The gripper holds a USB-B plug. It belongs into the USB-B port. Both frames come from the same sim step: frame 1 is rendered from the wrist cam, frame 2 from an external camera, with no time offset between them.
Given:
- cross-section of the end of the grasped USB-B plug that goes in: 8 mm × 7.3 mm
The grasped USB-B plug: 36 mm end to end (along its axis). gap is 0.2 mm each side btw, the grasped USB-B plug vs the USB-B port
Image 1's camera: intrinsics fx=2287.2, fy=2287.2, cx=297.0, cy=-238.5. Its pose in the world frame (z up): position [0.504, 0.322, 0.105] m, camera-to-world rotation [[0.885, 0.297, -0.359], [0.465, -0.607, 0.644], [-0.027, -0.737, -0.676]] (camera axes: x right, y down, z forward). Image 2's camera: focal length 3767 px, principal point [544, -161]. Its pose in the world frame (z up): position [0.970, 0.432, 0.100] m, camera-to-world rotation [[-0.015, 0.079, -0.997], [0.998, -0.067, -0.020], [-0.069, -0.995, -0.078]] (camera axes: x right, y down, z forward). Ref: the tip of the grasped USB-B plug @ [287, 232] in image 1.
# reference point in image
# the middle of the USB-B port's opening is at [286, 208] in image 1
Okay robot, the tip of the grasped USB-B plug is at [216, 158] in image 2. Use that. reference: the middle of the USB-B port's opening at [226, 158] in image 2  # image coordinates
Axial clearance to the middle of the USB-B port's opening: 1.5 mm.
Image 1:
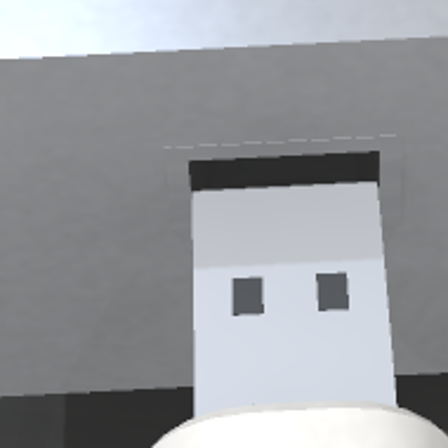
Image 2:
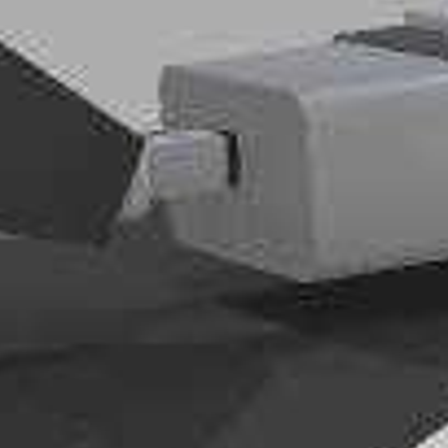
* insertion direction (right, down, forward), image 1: [-0.04, -0.67, 0.74]
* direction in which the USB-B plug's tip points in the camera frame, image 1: [-0.04, -0.67, 0.74]
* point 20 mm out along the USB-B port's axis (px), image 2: [87, 179]
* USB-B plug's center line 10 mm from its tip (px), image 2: [147, 169]
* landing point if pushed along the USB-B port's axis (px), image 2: [226, 157]
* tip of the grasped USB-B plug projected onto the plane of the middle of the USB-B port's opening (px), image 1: [285, 205]
